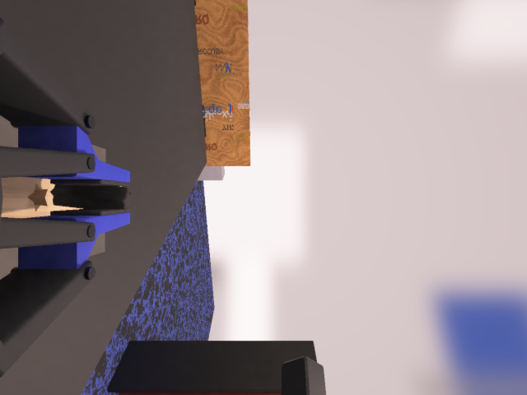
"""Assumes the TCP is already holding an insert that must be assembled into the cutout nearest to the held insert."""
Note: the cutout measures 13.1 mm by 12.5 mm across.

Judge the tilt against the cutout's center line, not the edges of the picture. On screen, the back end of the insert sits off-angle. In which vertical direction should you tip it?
Up

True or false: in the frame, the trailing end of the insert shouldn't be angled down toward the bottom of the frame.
True

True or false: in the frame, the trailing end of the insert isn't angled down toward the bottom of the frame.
False

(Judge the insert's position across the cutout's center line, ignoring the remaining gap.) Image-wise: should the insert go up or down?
Down

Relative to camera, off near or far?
Far

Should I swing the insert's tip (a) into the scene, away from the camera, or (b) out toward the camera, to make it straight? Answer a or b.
a

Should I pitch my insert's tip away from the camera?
Yes.

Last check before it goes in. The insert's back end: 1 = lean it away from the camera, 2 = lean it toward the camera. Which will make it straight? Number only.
2
